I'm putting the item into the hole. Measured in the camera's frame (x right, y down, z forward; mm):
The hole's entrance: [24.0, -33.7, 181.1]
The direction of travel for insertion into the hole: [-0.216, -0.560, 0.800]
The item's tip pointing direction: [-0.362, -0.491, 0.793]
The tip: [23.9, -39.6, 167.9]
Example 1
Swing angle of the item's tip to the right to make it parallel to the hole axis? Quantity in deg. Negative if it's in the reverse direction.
+9
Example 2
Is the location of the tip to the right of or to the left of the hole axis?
Left
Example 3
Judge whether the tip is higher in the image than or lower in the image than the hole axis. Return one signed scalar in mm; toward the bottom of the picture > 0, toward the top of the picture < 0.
-12.3
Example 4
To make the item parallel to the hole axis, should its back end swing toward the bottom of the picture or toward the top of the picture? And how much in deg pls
Down, 3°
